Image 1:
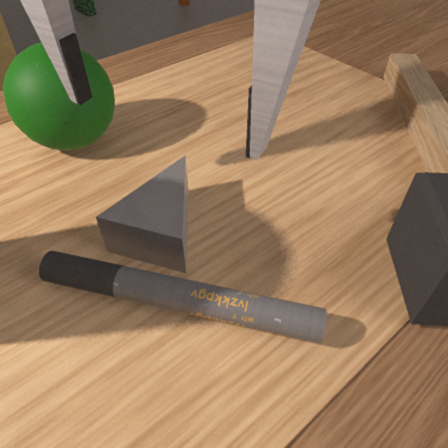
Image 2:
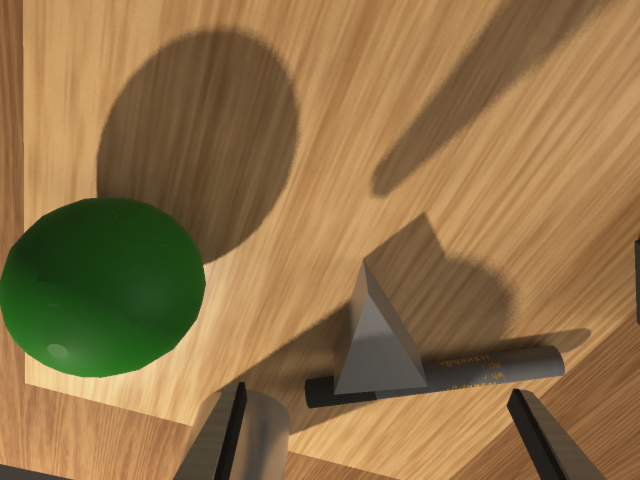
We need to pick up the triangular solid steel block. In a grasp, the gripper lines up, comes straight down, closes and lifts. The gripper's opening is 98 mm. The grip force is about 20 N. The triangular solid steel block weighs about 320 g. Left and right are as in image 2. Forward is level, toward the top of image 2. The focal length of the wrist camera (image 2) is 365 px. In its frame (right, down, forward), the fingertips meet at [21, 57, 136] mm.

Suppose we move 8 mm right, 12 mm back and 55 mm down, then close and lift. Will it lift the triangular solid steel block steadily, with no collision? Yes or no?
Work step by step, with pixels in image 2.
Open fingertips: [284, 314] and [473, 318]
Their height above the table: 5 mm
Way in: clear.
The fingers overlap it by 22 mm from their tips.
Width at the pads: 28 mm
Once gripped, the pads press on it about 20° from head-on.
Weight: about 320 g
Center of mass: [373, 340], 8 mm horizontally from the middle of where it's gripped
The pads can hold that.
Answer: Yes

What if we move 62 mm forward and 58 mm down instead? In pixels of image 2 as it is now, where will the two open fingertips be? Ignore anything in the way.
[258, 178] and [489, 181]

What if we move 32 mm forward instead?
[236, 325] and [534, 332]
